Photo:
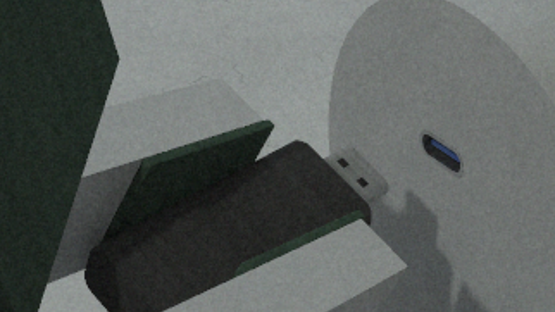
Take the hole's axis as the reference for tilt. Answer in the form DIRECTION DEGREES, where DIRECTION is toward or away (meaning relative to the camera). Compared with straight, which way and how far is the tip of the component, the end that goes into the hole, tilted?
away 13
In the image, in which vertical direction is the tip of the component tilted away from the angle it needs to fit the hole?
Up
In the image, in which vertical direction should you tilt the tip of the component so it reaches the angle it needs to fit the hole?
Down
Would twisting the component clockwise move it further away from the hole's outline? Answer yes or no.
Yes
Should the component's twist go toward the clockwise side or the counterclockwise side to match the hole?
counterclockwise
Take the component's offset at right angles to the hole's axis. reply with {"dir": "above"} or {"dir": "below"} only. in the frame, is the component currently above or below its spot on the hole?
{"dir": "above"}
